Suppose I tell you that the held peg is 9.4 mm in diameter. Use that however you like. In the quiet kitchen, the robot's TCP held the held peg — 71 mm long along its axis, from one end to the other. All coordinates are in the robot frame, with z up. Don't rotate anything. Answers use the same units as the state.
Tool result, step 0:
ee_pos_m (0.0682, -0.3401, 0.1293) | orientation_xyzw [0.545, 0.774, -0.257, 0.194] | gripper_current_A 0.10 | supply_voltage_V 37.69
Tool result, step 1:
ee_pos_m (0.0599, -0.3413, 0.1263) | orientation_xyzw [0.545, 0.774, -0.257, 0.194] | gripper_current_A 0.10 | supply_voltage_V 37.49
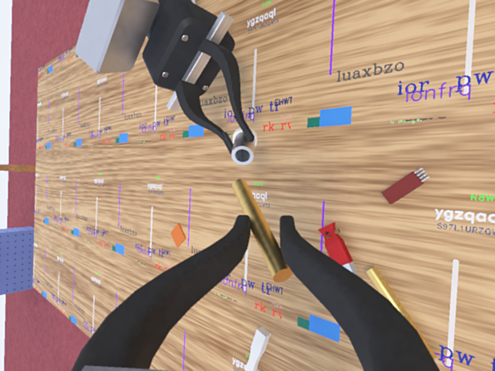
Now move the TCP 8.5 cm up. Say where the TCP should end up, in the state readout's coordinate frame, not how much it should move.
(0.0599, -0.3413, 0.2113)
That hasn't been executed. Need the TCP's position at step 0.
(0.0682, -0.3401, 0.1293)
